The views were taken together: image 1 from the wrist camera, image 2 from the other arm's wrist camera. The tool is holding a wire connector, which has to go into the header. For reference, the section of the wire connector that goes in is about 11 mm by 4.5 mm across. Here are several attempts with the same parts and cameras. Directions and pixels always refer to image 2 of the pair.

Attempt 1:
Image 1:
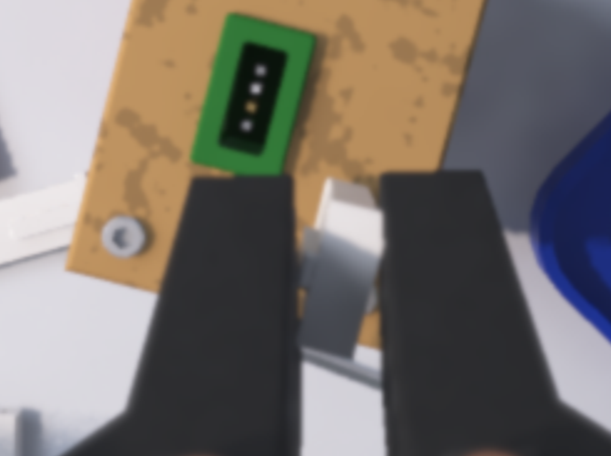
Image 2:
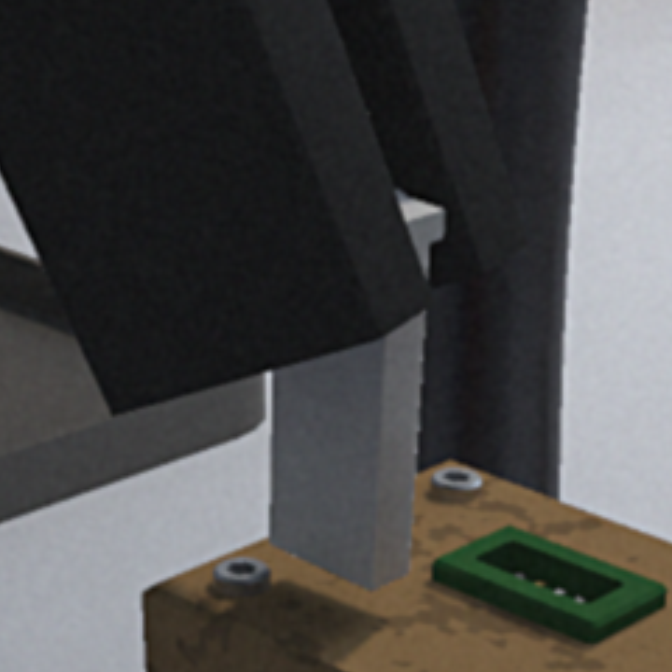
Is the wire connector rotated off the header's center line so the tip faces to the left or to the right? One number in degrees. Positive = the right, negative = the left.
-2
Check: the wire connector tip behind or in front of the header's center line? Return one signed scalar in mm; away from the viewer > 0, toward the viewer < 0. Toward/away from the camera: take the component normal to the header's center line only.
-1.8
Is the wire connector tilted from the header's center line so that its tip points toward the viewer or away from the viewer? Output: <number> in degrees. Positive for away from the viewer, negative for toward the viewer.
+1

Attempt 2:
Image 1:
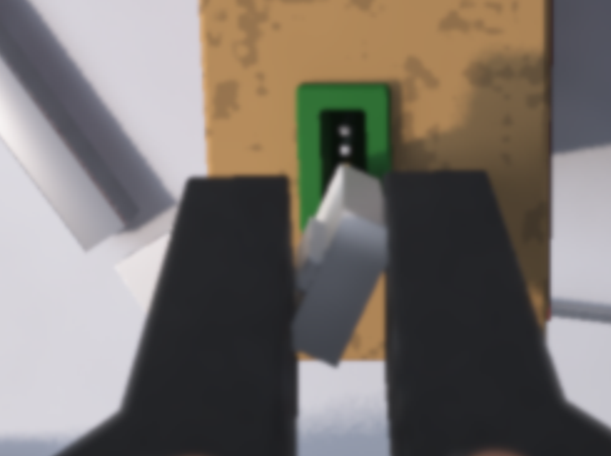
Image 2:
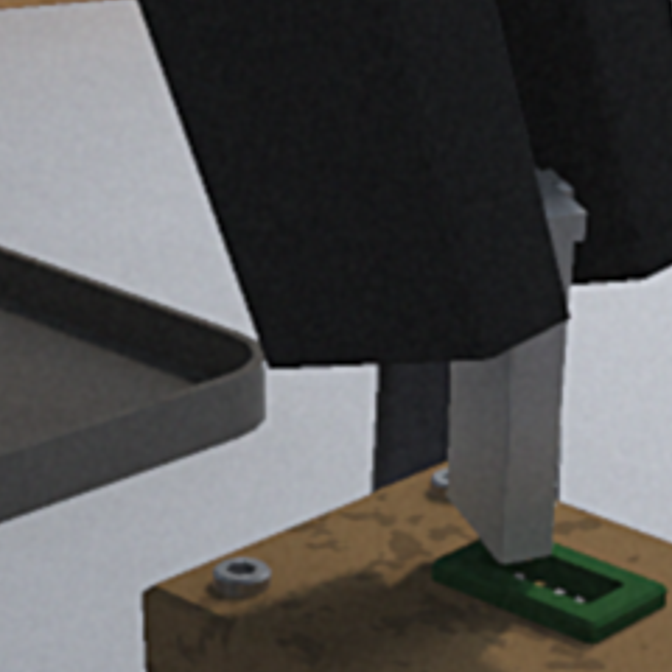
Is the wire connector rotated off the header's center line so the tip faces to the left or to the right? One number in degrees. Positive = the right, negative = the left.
0
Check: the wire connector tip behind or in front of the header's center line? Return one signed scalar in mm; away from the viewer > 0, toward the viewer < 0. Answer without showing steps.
+3.9
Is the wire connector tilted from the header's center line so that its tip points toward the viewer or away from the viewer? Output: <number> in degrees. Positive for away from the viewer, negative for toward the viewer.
+7

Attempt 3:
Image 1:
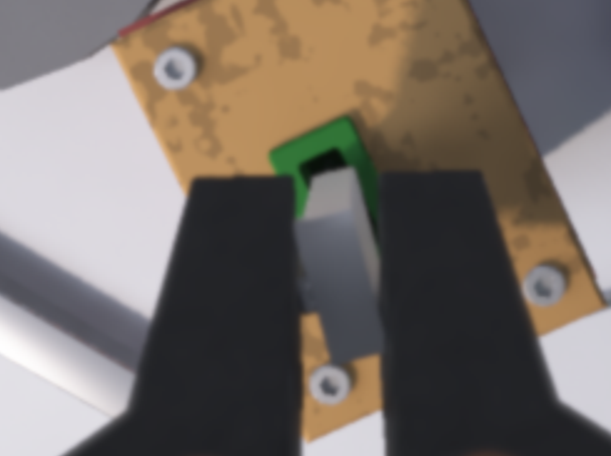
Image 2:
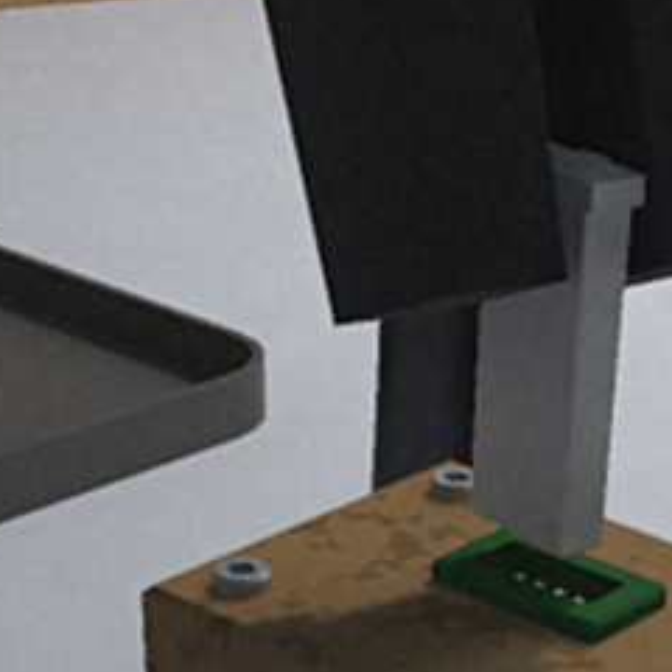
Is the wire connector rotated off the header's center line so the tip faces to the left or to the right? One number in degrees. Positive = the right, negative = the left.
-1
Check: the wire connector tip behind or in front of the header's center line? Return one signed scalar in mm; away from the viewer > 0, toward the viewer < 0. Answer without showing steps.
+1.0
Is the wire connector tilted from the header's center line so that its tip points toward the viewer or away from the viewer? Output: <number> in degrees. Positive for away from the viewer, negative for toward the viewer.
-1

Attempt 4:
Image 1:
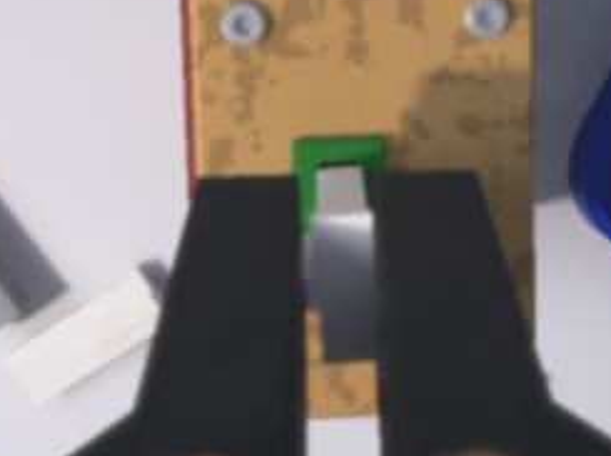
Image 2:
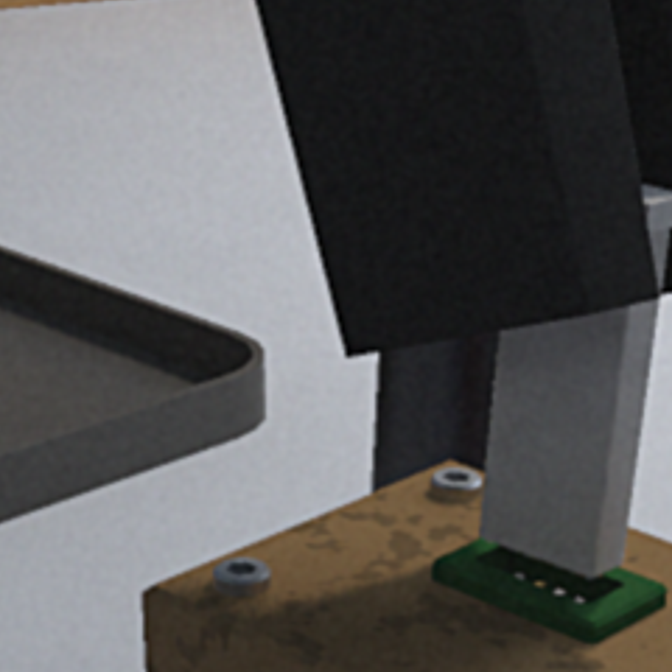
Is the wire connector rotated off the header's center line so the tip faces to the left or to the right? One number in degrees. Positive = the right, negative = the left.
-3
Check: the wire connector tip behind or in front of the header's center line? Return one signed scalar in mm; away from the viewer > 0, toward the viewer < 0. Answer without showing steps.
0.0
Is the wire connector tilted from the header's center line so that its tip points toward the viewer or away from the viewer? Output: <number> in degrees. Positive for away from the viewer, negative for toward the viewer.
-4
